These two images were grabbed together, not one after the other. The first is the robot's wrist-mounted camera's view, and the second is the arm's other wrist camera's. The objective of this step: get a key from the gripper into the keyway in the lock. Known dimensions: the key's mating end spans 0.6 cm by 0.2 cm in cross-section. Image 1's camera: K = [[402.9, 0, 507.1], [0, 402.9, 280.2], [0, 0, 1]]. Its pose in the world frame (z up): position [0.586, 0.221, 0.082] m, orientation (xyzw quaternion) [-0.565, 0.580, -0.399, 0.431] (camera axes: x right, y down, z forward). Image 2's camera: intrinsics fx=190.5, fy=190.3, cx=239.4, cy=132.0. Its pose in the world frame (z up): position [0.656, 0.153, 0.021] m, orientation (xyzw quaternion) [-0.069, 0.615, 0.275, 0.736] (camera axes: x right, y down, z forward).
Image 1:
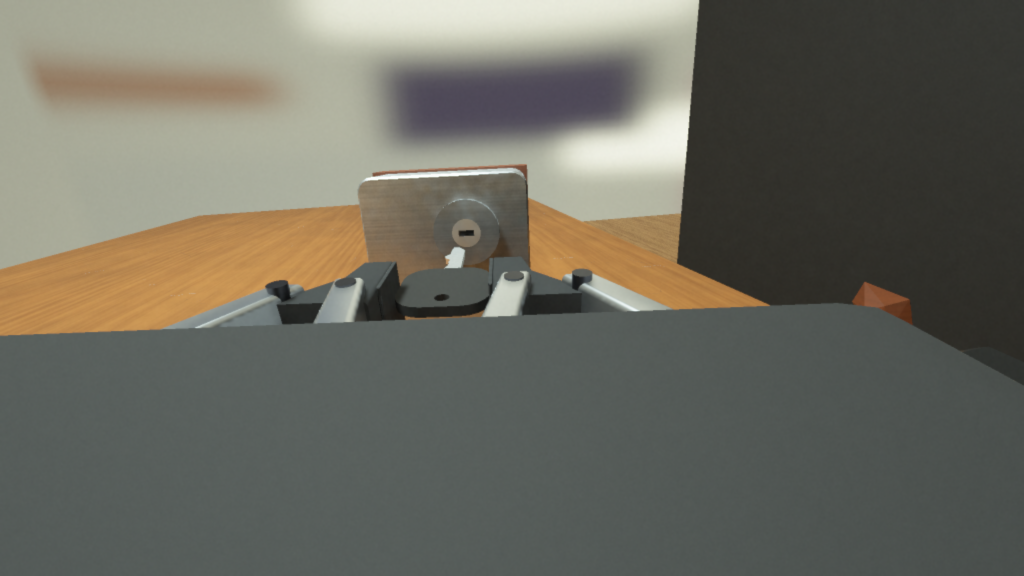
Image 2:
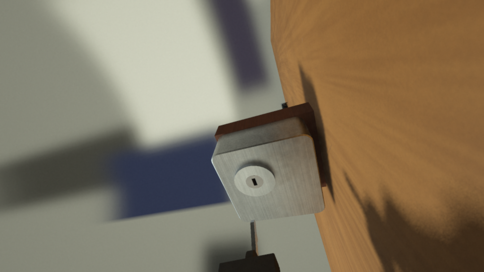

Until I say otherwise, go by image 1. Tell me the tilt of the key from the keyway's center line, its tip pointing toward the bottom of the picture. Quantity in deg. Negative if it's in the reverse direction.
-6
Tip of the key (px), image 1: (457, 250)
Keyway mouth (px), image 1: (466, 233)
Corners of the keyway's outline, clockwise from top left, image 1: (458, 230), (473, 229), (474, 235), (458, 236)
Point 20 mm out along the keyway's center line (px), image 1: (460, 243)
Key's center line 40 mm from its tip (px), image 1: (442, 302)
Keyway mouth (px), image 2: (254, 181)
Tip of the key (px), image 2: (253, 221)
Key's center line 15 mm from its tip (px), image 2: (255, 248)
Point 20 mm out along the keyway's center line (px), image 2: (253, 206)
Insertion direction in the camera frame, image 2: [0.09, -0.49, 0.87]
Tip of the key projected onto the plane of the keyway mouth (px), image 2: (254, 182)
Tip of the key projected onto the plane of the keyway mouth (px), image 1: (466, 233)
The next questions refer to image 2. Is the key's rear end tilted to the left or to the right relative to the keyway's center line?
Right
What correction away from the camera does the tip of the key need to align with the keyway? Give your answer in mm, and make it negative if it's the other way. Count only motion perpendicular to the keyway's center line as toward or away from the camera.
-0.1
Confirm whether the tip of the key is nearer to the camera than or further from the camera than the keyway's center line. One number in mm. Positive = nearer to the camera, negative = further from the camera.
-0.1
